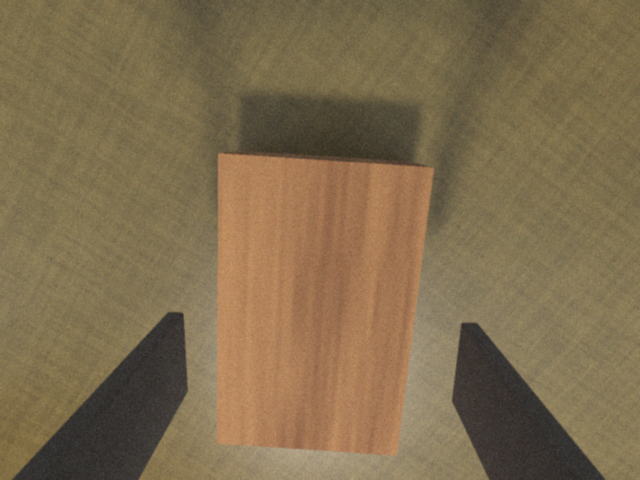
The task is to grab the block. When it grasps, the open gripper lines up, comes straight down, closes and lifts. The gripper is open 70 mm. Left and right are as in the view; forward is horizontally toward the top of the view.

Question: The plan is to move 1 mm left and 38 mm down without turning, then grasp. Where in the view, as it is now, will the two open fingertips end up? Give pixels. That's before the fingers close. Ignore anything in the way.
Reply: (219, 296) and (418, 303)

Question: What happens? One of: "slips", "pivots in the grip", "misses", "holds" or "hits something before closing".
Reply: holds
